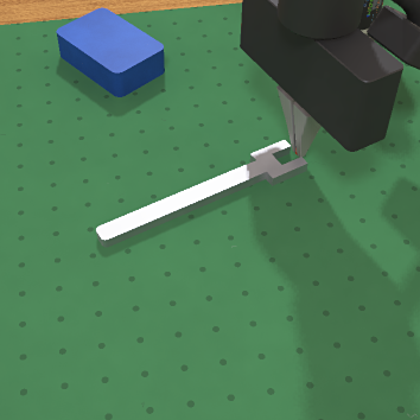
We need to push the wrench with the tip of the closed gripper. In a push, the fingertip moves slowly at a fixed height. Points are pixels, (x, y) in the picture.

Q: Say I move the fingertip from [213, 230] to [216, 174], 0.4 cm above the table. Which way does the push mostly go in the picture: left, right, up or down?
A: up

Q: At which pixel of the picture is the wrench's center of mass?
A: [211, 190]

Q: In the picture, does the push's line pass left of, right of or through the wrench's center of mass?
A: Through it

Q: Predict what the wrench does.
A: It slides along with almost no turn.
